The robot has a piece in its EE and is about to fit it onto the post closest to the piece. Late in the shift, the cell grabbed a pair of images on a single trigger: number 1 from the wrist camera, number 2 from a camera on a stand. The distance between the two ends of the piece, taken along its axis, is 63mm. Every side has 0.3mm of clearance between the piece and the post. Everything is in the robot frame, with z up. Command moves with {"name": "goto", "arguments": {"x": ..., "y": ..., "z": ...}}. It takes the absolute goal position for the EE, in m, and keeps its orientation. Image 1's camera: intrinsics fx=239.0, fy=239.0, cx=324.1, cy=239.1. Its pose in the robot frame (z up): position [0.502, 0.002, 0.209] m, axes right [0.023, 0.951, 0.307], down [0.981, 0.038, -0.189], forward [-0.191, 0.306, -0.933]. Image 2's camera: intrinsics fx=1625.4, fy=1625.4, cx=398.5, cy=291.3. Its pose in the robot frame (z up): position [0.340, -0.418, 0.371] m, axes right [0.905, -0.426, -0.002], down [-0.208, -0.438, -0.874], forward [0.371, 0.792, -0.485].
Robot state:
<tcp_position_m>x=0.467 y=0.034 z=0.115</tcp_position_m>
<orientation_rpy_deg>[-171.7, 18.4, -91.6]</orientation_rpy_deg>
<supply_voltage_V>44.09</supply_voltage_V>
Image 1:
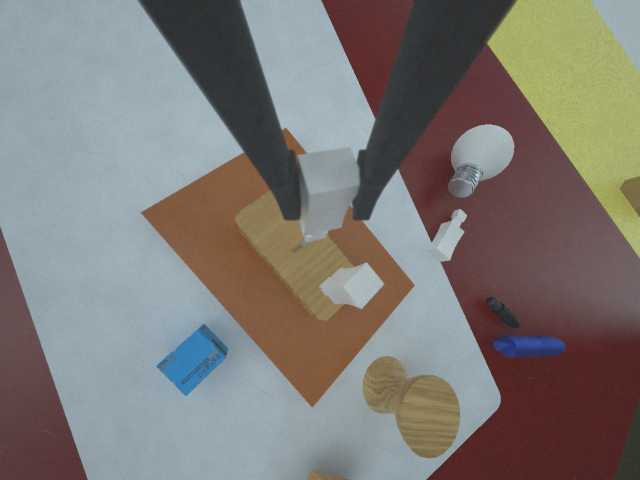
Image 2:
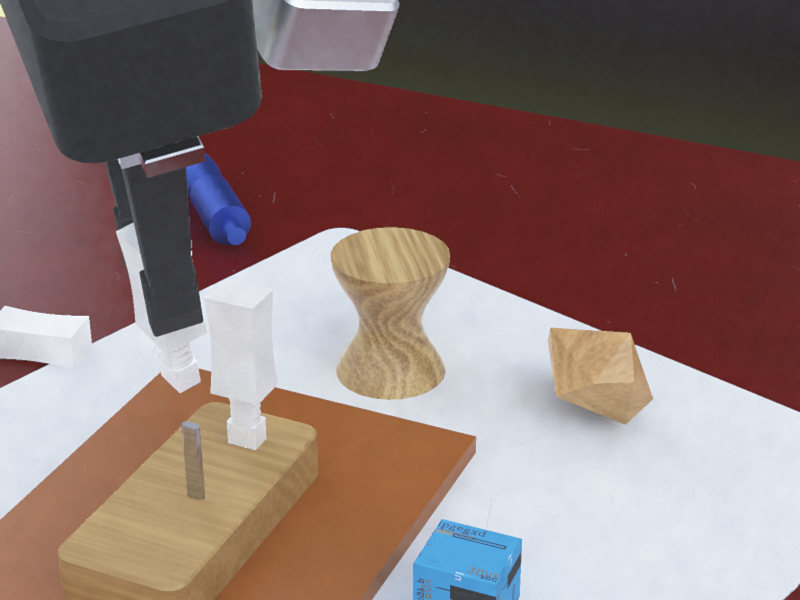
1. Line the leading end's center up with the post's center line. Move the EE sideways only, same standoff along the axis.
{"name": "goto", "arguments": {"x": 0.469, "y": 0.033, "z": 0.115}}
